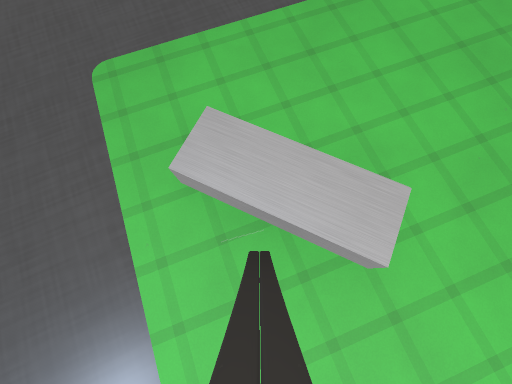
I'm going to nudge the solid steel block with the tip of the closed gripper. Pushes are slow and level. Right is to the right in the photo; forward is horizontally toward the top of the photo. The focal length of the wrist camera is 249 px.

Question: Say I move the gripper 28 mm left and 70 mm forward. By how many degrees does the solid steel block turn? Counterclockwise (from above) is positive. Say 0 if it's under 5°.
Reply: -26

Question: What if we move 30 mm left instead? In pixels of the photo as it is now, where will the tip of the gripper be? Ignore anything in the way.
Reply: (197, 257)

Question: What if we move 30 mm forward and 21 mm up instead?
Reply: (258, 183)

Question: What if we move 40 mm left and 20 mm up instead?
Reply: (162, 254)
